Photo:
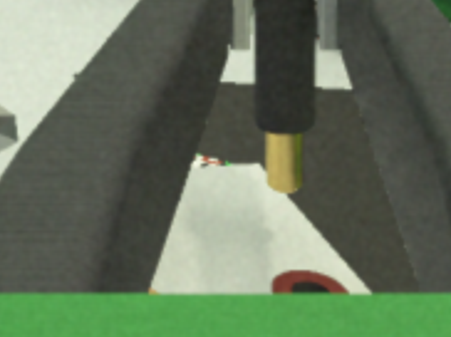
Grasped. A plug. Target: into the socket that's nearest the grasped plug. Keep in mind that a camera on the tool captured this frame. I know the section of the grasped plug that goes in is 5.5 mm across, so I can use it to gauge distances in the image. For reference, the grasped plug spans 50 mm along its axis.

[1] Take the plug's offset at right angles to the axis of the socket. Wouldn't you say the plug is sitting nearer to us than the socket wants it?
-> No
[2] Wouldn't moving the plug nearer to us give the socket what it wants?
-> Yes
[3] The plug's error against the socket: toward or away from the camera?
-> Away
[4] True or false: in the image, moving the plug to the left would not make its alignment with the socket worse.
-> False
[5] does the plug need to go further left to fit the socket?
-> no
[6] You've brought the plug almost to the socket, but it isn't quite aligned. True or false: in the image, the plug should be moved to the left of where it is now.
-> False
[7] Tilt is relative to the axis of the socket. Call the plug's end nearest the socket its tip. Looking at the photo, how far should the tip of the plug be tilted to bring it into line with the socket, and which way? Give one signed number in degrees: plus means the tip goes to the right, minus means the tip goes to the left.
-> -9°
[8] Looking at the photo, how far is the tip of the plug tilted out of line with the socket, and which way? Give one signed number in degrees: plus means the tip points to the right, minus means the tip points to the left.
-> 9°
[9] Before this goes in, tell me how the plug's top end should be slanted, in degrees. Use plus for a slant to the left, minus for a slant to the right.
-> -9°
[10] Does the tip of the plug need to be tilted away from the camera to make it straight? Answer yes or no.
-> no
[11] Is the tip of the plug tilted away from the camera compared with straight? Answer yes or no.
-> yes
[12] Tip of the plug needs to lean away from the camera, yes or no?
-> No
